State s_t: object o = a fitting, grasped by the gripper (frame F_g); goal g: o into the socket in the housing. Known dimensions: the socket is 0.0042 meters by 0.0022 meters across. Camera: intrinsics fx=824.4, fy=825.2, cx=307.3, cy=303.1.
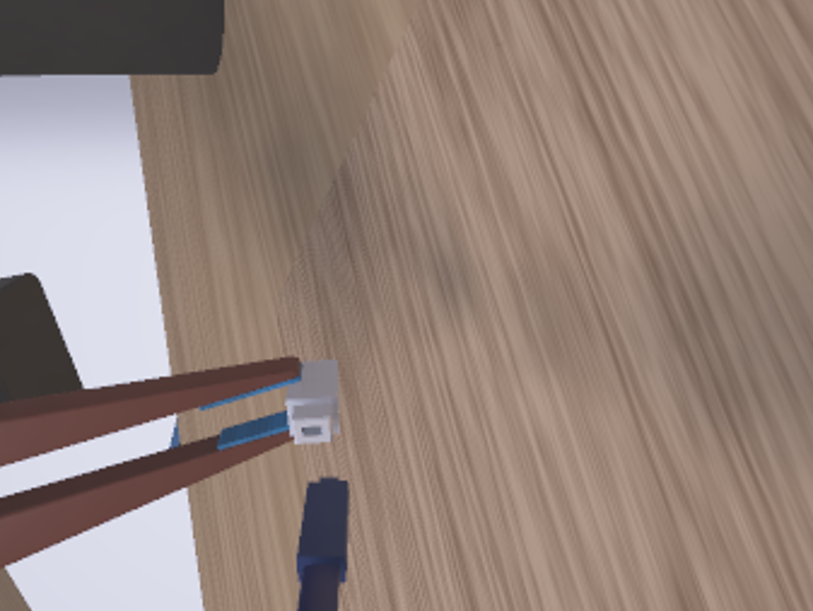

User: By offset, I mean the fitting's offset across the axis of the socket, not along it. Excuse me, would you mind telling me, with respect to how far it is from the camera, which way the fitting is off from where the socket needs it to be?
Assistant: Too far from the camera
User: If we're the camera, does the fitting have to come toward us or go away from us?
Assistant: toward us
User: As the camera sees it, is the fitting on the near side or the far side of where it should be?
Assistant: the far side
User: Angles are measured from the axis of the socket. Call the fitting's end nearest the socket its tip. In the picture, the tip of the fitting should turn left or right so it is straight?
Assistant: left
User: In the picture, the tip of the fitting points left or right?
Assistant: right
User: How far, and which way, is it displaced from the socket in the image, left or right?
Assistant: 4.0 mm right
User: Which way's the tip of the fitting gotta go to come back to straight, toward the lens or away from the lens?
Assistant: Toward
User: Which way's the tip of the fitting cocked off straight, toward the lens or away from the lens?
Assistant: Away
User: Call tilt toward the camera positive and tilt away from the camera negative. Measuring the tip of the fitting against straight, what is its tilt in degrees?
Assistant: -8°
